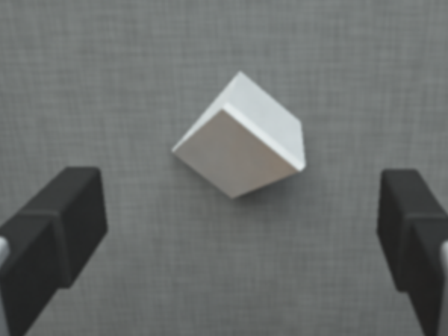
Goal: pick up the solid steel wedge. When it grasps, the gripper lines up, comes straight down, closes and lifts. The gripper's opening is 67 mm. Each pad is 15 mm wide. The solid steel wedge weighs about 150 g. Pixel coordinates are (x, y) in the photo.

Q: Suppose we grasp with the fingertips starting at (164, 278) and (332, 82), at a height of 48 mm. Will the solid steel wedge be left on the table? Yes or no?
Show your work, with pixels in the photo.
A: Way in: clear.
Between the pads: nothing. They close 11 mm short of it.
Answer: Yes
